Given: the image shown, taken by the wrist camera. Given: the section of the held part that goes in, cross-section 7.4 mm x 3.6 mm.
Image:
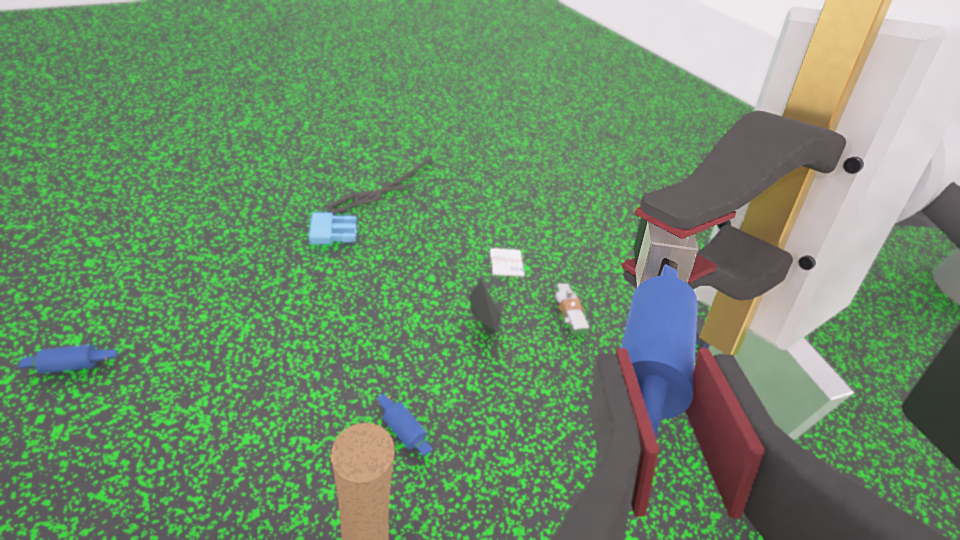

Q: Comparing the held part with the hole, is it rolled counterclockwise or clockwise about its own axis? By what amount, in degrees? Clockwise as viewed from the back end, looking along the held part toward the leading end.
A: clockwise, 3°
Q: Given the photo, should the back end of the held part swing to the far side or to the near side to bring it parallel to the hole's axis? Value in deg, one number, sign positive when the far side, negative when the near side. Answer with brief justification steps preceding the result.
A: If it were straight, the held part would be seen about 34° from end-on
It's seen about 35° from end-on
Its back end leans 35 - 34 = 1° to the far side, so its leading end points to the near side
Answer: -1
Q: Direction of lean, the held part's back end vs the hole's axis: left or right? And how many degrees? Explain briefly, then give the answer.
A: Leading end at (667, 277)
30 mm back along its center line: (655, 363)
If it were straight, that would be at (683, 361)
The difference has a component of 28.0 px left
At about 5.34 px/mm, that's 28.0 / 5.34 = 5.2 mm
Its back end leans asin(5.2 / 30) = 10° that way, so its leading end points right
Answer: left, 10°
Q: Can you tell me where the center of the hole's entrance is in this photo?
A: (667, 271)
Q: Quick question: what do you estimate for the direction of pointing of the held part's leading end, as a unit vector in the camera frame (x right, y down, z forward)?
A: [0.35, -0.55, 0.76]
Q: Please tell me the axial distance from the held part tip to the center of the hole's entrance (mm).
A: 2.4 mm
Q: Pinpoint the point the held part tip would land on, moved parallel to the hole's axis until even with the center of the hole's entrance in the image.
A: (666, 272)
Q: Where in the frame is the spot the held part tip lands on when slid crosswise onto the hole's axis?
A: (668, 277)
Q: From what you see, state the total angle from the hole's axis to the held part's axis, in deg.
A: 10°
